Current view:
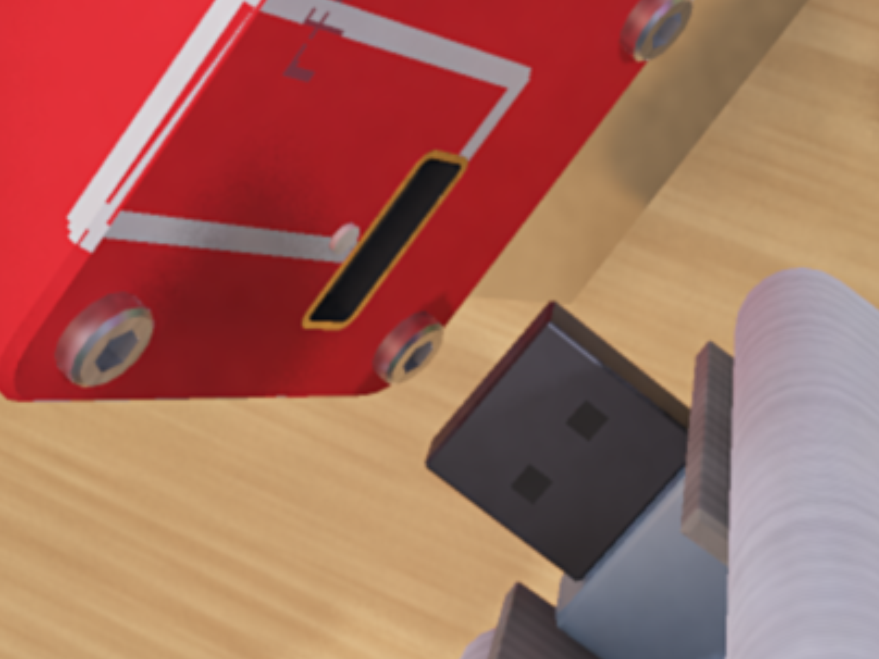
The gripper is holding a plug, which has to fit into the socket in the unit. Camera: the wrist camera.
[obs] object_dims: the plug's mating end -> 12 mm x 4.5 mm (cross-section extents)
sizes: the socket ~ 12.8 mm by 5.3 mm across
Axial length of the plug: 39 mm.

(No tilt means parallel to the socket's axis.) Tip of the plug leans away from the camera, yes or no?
No

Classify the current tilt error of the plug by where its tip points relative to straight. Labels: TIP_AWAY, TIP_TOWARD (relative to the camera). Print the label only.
TIP_TOWARD

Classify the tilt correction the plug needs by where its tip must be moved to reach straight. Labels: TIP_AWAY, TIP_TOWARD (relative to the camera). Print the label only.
TIP_AWAY

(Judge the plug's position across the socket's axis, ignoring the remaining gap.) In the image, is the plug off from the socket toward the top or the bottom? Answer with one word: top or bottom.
bottom

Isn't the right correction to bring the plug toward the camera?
No
